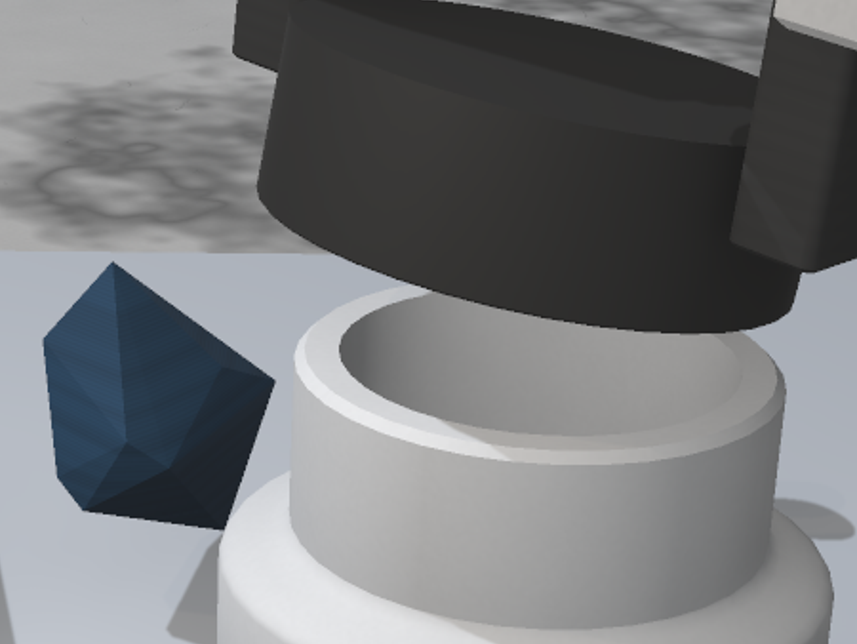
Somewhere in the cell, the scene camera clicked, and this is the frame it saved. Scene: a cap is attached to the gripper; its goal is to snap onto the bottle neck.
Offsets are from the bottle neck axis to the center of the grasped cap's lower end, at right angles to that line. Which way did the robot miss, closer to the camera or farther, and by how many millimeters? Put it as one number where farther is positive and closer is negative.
+5.0 mm

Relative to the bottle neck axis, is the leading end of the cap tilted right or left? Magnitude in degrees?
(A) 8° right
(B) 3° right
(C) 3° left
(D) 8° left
D

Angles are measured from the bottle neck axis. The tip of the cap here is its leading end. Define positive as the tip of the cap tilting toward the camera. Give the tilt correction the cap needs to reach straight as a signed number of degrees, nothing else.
-4

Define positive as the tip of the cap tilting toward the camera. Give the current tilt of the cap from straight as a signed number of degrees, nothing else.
4

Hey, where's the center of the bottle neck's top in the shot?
(539, 356)

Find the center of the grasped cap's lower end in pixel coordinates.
(524, 240)

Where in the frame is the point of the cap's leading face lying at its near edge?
(521, 314)

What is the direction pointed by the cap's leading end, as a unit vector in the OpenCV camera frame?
[-0.19, 0.93, 0.31]

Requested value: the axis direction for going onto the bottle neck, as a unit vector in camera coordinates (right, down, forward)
[-0.04, 0.92, 0.38]

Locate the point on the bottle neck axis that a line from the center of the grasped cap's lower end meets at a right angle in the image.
(547, 256)

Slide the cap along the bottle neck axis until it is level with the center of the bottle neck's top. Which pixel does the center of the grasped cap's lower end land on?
(518, 338)

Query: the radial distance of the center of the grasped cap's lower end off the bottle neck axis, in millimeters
5.6 mm
